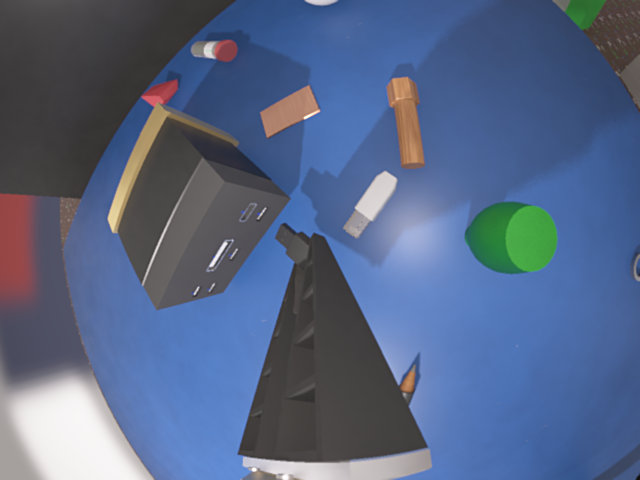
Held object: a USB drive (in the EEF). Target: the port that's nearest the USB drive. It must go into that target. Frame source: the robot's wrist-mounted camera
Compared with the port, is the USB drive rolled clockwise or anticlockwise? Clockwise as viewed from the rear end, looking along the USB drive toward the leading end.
Anticlockwise
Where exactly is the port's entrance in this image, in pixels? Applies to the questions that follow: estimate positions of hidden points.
[263, 214]
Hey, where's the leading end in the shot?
[279, 230]
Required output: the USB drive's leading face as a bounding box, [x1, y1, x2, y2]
[274, 222, 285, 238]
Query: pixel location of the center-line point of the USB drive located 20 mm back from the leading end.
[302, 250]
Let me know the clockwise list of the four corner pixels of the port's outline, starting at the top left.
[266, 206], [270, 207], [260, 221], [255, 221]
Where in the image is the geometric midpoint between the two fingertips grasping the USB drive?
[308, 250]
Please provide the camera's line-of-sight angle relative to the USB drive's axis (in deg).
67.0 deg
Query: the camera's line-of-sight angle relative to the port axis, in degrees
62.0 deg
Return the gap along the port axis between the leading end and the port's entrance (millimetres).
17.3 mm
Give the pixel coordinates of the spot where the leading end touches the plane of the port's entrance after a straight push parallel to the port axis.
[262, 212]
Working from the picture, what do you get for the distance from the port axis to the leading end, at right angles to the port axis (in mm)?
1.8 mm
